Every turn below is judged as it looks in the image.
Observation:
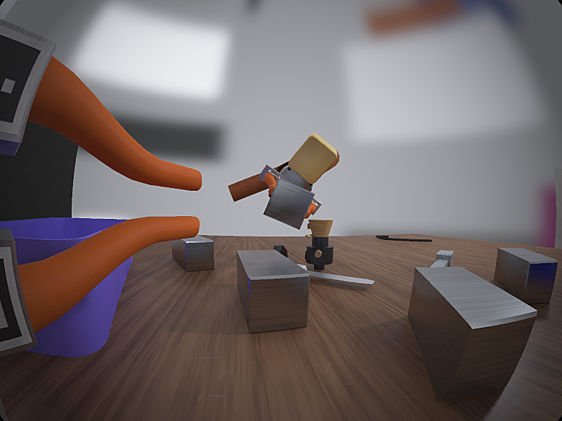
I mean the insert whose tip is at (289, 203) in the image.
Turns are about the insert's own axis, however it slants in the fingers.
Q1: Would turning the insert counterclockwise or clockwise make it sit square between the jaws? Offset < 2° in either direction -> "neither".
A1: clockwise
